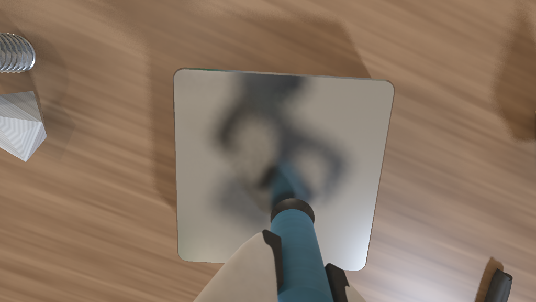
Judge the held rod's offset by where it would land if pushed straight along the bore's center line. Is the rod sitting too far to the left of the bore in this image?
Yes
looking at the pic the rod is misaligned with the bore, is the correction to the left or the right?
to the right
